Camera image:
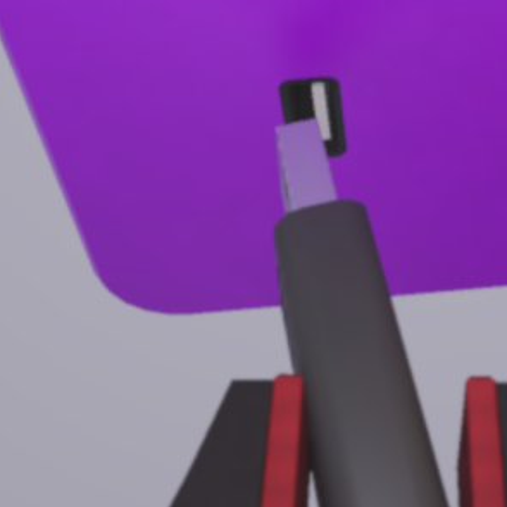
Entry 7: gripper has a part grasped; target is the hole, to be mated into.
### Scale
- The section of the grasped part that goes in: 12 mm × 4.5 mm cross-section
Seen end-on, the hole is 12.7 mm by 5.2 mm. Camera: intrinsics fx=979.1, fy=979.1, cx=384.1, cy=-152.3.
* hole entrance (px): (313, 119)
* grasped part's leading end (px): (298, 155)
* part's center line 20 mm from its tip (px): (339, 333)
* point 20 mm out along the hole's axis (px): (314, 278)
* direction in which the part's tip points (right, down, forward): [-0.26, -0.58, 0.77]
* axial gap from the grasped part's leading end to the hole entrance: 8.3 mm
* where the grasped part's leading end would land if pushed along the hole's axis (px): (299, 96)
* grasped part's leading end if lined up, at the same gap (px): (314, 179)
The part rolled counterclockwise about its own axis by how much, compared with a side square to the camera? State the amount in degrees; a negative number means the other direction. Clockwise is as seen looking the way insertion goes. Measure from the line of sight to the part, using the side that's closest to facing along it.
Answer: -5
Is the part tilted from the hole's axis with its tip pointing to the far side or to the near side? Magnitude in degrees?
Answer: 1° to the near side
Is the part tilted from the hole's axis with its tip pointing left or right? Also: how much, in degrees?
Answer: 11° left
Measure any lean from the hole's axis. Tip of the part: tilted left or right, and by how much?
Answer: Left by 11°
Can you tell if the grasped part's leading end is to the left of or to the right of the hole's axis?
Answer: left
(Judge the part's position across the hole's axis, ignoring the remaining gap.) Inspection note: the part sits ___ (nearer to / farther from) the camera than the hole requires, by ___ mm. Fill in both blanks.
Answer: Nearer to, 4.2 mm
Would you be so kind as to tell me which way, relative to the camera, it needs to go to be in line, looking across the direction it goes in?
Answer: Away from the camera
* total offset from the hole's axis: 4.5 mm
